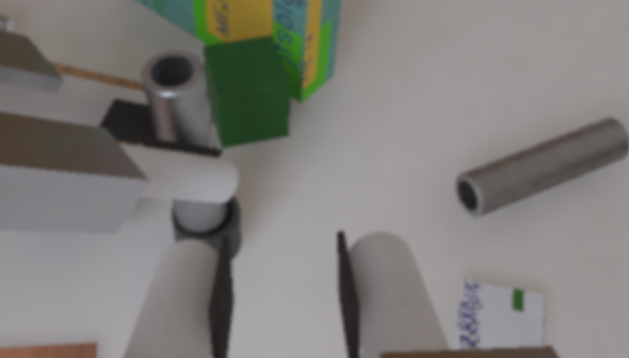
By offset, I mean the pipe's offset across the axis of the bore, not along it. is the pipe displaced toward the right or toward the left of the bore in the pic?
toward the left
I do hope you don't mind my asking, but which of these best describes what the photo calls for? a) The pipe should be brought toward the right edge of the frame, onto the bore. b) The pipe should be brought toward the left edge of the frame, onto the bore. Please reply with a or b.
a
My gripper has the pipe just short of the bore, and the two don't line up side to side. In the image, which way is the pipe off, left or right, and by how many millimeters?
Left, 1.7 mm
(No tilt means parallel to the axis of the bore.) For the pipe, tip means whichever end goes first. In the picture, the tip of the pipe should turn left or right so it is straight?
left
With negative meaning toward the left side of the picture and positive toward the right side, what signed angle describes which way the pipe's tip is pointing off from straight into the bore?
+3.8°
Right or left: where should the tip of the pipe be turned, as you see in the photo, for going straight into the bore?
left
